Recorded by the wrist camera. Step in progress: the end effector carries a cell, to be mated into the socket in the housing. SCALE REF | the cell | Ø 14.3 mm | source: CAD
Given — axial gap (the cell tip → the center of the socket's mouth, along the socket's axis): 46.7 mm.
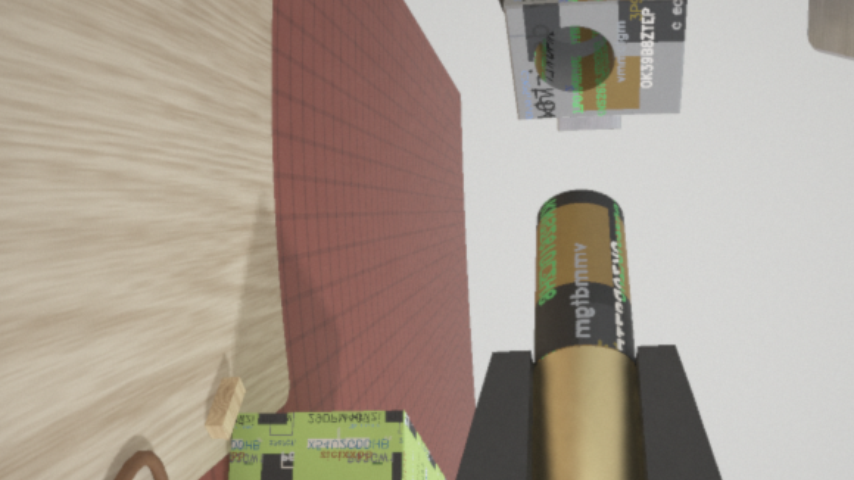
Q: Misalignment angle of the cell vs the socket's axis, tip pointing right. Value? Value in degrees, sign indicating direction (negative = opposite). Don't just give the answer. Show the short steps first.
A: Tip at [580, 218]
30 mm back along its center line: [585, 377]
If it were straight, that would be at [584, 377]
The difference has a component of 0.3 px right
At about 7.27 px/mm, that's 0.3 / 7.27 = 0.0 mm
Its tail end leans asin(0.0 / 30) = 0° that way
Final answer: 0
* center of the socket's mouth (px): [574, 60]
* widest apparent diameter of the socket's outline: 81 px
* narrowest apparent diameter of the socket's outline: 66 px
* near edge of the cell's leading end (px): [579, 187]
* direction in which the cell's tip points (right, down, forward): [-0.02, -0.81, 0.59]
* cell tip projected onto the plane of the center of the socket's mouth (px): [575, 60]
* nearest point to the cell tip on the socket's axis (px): [579, 218]
